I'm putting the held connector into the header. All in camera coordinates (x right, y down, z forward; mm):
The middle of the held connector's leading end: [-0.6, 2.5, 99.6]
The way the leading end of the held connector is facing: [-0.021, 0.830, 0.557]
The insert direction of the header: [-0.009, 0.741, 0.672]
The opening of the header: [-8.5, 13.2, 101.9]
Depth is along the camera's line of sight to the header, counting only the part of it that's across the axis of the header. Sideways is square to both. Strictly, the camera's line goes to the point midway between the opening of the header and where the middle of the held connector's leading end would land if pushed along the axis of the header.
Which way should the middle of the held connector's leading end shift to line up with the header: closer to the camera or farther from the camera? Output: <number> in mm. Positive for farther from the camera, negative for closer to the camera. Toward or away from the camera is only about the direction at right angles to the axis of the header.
-5
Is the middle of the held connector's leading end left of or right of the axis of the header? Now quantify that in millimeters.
8 mm right
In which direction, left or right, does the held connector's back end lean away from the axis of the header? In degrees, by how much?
1 degree right
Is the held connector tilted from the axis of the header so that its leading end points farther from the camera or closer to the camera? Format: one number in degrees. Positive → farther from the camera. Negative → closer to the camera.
-8
